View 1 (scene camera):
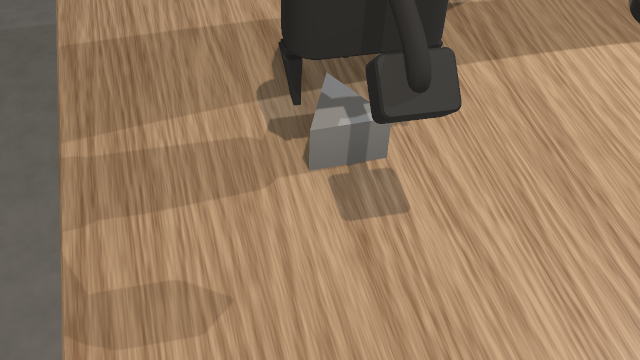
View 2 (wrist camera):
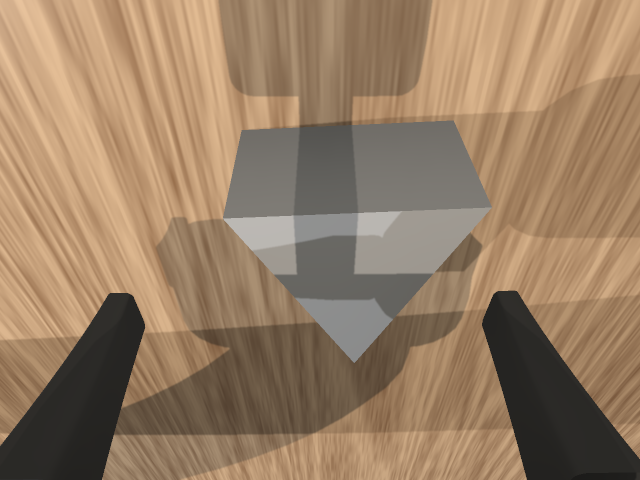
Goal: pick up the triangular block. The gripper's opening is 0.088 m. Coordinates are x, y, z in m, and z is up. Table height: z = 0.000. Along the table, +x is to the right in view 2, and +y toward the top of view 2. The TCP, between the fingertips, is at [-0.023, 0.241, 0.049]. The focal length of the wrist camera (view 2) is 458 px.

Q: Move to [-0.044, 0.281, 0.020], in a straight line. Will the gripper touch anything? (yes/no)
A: yes

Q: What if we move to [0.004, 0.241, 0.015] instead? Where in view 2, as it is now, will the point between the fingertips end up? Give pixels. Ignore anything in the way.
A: [402, 219]

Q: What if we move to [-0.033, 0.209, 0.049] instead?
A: [282, 375]

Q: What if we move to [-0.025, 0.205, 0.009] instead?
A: [310, 282]

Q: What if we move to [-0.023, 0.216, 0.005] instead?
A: [314, 253]

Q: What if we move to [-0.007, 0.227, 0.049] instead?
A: [374, 340]

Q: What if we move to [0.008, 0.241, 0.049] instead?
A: [435, 307]

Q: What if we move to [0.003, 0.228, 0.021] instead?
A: [398, 261]
